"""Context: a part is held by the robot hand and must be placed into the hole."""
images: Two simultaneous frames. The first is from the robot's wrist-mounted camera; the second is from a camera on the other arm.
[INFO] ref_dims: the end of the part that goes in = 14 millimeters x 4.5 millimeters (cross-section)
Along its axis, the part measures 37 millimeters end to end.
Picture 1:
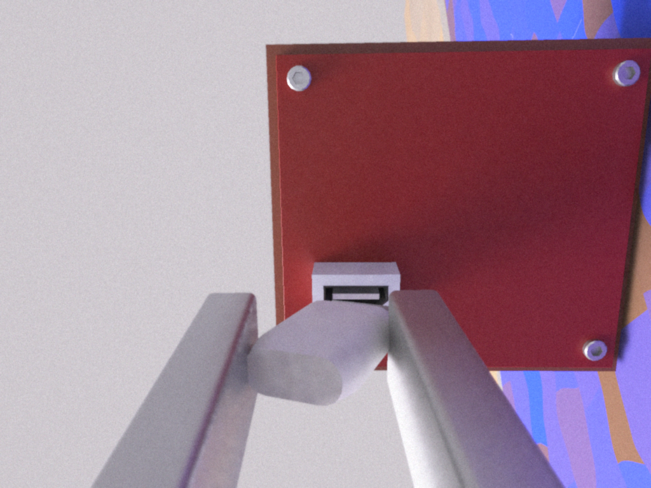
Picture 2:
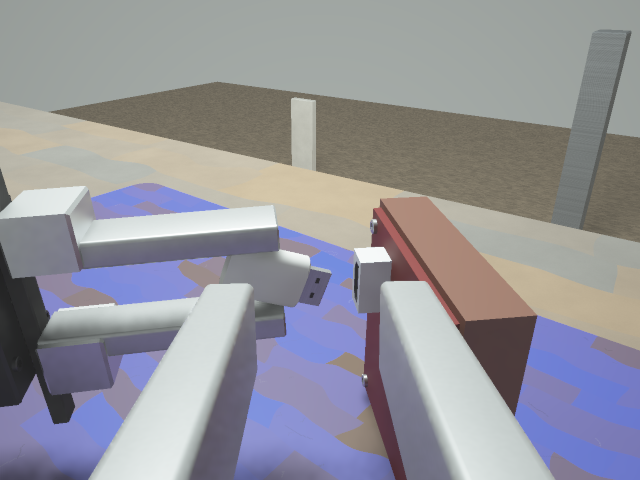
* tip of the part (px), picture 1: [363, 312]
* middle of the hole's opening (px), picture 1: [355, 297]
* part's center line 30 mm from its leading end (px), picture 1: [308, 361]
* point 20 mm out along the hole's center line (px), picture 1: [357, 329]
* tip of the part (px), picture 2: [324, 287]
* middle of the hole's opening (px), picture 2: [356, 281]
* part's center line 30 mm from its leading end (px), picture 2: [244, 270]
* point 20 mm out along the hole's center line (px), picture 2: [301, 284]
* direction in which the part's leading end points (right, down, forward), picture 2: [0.92, 0.22, 0.33]
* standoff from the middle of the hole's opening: 11.9 mm
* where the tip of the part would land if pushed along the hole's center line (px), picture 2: [356, 284]
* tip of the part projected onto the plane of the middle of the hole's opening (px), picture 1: [361, 295]

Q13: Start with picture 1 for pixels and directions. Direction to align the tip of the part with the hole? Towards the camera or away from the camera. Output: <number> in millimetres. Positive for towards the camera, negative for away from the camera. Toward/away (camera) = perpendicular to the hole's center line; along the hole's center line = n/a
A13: -0.5

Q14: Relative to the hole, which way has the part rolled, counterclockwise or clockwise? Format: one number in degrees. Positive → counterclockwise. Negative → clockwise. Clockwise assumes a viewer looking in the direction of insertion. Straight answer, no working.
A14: 0

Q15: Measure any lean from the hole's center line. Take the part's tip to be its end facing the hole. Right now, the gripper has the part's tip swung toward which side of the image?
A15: Right

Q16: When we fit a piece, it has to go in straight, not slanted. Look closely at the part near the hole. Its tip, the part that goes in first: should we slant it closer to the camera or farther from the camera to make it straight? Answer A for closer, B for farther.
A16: A

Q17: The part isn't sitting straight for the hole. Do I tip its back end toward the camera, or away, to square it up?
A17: Away
